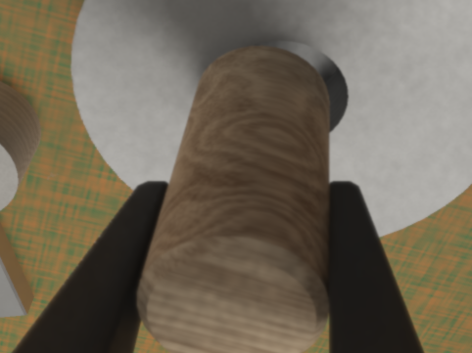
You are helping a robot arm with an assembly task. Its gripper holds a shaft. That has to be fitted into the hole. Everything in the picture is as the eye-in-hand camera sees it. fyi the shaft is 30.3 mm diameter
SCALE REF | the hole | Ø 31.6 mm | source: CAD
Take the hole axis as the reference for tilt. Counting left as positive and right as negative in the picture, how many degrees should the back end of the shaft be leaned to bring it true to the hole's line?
-2°

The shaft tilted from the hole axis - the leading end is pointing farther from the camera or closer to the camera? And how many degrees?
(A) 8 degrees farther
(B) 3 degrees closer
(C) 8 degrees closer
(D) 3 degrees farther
D

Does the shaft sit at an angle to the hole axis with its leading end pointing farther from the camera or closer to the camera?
farther

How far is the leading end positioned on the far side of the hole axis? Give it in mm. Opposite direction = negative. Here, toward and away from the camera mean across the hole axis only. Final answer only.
-1.8

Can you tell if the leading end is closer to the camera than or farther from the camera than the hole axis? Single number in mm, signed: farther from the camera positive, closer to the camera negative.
-1.8

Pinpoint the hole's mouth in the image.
(281, 97)

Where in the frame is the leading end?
(263, 98)

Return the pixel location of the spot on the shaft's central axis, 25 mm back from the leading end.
(253, 170)

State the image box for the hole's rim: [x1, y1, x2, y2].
[213, 41, 347, 148]

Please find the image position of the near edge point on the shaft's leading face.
(266, 49)

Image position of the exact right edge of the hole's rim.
(347, 101)

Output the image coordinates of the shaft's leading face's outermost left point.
(206, 93)

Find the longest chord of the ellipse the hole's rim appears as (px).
135

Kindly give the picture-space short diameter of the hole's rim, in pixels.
108

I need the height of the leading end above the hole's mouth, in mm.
3.1

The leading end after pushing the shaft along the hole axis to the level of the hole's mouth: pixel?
(264, 90)

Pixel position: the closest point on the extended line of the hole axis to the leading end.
(280, 105)
